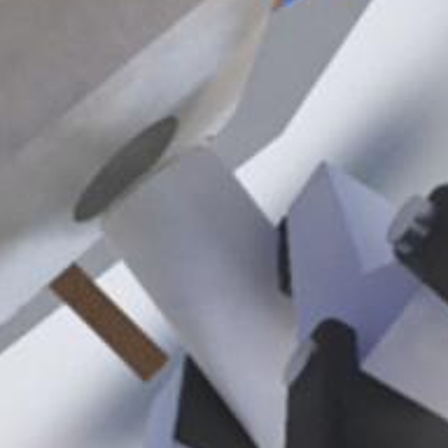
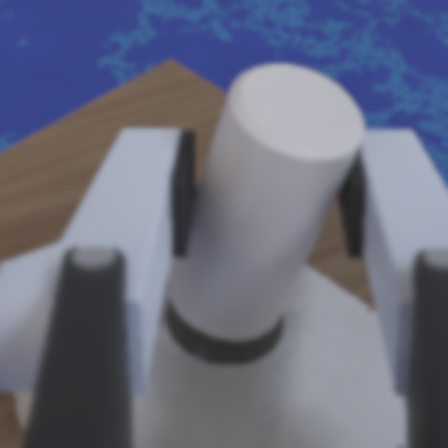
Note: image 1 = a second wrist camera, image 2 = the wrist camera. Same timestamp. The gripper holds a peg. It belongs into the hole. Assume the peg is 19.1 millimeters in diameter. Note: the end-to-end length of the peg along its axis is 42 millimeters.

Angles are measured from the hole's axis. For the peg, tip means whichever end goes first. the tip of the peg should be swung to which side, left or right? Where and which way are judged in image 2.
right
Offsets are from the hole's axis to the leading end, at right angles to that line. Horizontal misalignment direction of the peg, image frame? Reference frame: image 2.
left
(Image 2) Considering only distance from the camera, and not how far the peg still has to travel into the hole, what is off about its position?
It is too far from the camera
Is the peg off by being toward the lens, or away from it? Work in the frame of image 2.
Away from the lens, 1.6 mm.
